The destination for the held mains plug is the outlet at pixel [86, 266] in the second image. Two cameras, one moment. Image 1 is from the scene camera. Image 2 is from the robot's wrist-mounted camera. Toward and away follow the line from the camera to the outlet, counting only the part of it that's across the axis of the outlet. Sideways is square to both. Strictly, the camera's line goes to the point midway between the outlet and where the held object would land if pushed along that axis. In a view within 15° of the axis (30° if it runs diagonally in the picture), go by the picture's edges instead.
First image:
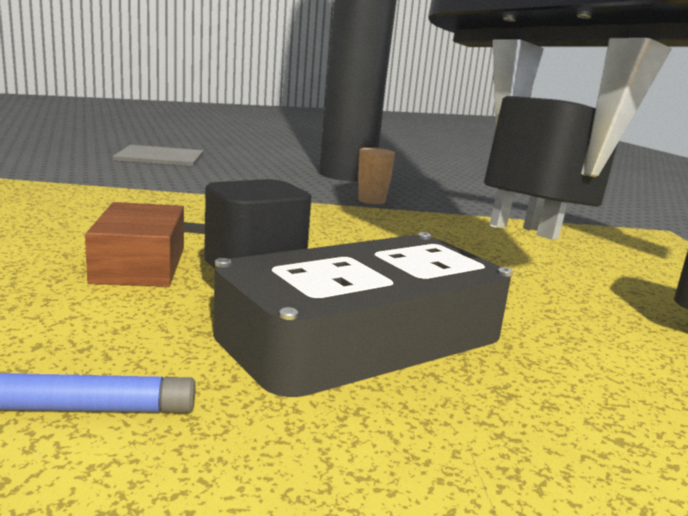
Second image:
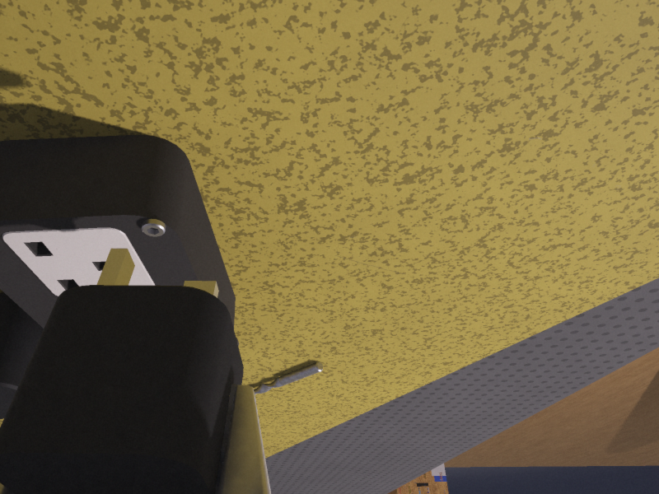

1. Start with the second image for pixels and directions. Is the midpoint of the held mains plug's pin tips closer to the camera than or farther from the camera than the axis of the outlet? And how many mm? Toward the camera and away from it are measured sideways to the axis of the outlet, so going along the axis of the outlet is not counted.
34.6 mm closer
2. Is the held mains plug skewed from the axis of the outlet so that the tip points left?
no
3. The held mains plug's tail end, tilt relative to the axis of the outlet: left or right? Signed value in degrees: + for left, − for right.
+7
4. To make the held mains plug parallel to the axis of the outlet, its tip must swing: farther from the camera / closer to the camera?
closer
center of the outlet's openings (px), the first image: (429, 259)
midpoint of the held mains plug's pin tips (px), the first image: (532, 233)
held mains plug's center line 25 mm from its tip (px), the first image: (546, 174)
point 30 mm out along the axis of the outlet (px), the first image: (438, 194)
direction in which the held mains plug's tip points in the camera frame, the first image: [-0.18, 0.97, 0.19]
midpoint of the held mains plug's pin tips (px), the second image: (173, 284)
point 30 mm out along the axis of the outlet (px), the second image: (65, 358)
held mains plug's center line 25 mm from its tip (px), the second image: (149, 371)
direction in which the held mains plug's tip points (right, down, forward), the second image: [0.02, -0.74, 0.67]
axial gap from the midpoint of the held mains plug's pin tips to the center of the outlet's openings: 20.6 mm
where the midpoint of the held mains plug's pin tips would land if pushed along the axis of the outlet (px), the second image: (181, 218)
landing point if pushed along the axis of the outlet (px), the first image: (523, 279)
